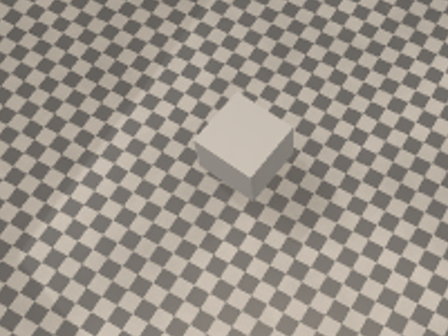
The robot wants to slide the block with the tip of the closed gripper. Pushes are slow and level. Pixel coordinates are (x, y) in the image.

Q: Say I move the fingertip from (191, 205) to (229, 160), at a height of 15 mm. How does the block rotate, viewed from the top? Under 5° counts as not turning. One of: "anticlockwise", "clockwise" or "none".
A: none
